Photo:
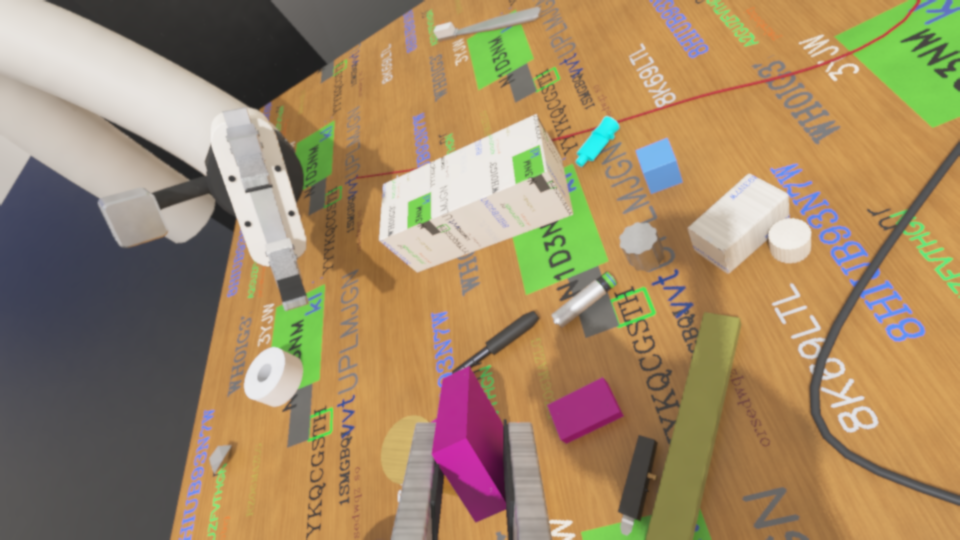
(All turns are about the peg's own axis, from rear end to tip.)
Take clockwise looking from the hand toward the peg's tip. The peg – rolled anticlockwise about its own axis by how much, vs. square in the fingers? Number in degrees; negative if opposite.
28
